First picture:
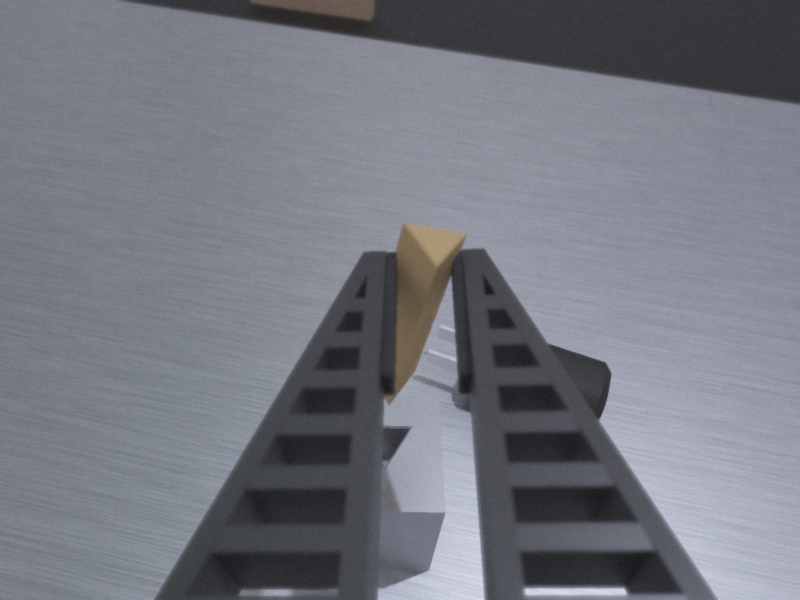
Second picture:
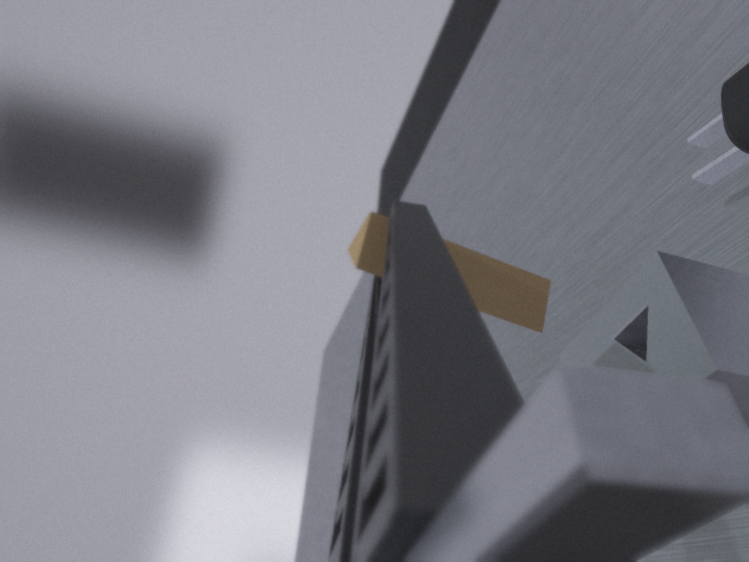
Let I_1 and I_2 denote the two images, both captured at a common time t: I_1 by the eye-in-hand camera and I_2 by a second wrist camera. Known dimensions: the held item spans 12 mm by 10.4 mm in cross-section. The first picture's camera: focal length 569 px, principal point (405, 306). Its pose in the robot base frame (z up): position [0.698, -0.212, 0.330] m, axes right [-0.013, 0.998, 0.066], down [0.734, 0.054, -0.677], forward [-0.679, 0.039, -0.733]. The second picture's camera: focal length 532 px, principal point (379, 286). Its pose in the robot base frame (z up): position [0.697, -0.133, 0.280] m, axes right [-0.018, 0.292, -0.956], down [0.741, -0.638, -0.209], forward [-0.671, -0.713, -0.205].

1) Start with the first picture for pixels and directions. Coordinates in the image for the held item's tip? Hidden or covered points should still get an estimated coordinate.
(389, 381)
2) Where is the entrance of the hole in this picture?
(385, 439)
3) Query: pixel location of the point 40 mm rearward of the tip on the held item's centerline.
(431, 254)
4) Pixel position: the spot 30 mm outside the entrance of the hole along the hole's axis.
(390, 371)
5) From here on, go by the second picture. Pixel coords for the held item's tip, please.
(537, 308)
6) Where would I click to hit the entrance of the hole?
(633, 334)
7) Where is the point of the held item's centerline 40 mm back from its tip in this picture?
(373, 249)
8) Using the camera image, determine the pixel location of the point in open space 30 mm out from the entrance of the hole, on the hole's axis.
(515, 308)
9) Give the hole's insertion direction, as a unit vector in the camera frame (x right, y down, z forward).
[0.96, 0.21, 0.21]
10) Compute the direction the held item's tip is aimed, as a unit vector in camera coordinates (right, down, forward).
[0.90, 0.31, 0.30]
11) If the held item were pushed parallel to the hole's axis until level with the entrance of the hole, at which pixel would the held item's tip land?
(631, 329)
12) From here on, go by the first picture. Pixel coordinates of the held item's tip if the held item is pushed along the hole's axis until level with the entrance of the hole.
(385, 434)
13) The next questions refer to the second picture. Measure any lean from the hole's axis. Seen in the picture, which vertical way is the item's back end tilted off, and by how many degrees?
Up, 6°
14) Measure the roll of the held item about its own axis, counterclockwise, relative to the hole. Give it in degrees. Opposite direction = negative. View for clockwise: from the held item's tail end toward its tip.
-1
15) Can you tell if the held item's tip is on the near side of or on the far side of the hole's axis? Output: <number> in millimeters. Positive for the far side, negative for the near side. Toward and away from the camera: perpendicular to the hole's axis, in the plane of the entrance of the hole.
1
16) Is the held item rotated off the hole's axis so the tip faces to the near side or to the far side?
far side
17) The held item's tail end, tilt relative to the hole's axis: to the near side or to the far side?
near side
